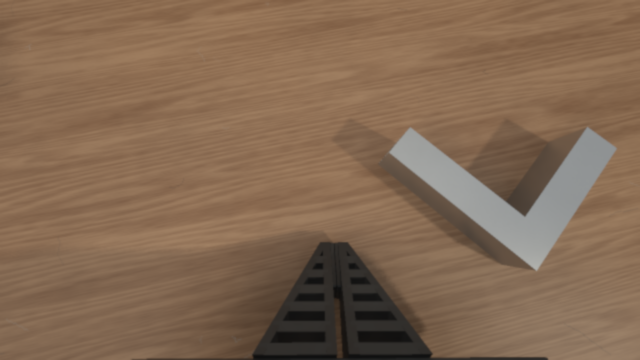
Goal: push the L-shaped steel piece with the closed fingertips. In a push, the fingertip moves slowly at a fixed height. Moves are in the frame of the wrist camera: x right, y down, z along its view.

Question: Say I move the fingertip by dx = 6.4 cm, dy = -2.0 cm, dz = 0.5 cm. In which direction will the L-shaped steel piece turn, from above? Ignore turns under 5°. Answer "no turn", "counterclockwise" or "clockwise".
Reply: no turn

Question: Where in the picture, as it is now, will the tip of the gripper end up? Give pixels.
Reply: (463, 206)

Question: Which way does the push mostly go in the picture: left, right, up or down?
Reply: right

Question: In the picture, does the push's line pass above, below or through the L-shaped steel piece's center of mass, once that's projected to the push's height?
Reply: Through it

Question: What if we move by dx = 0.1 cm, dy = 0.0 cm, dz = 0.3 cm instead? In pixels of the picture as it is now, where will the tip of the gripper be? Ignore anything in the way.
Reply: (335, 247)
